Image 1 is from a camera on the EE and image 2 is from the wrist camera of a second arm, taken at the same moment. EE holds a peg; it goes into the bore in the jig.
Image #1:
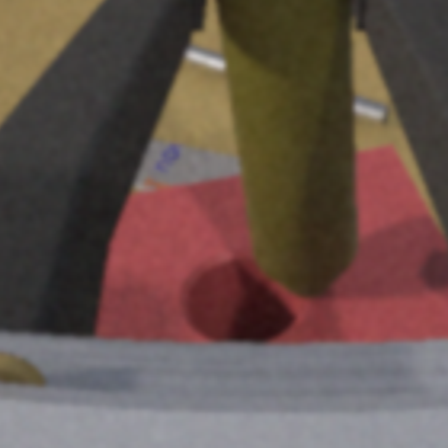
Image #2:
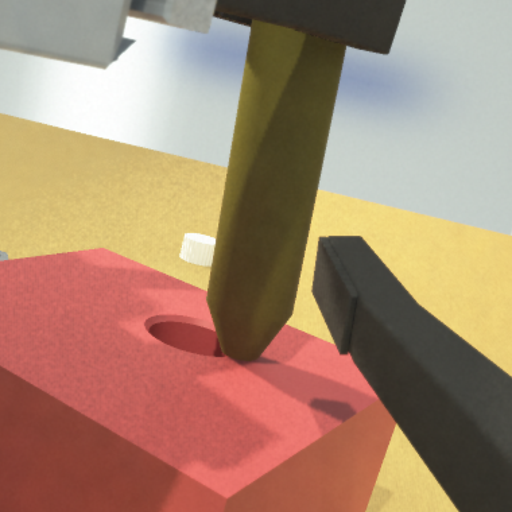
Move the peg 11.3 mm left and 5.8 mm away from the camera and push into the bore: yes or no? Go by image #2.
No. Swing the peg's top 5° right, pivoting on its leading end. Then make that move, and slide it straight in.
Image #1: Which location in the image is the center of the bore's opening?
(244, 296)
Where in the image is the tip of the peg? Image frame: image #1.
(308, 281)
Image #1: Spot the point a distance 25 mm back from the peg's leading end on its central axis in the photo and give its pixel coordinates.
(300, 197)
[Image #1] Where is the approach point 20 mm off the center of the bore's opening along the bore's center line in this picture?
(239, 226)
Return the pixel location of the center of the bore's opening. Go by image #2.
(194, 334)
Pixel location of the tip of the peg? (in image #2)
(240, 353)
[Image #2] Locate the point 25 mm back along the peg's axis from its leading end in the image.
(259, 248)
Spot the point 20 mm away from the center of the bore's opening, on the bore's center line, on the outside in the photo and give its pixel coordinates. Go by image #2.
(214, 255)
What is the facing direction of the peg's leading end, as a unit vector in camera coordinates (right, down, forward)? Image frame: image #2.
[-0.12, 0.95, 0.29]
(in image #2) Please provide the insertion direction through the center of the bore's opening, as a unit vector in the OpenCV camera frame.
[-0.20, 0.93, 0.30]
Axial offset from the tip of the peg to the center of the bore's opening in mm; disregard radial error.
0.5 mm
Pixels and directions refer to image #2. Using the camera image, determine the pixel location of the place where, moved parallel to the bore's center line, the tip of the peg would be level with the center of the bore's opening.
(239, 355)
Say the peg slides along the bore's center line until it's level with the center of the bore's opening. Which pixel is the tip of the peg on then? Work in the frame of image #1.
(308, 282)
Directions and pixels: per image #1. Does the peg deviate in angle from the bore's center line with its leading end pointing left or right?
Right
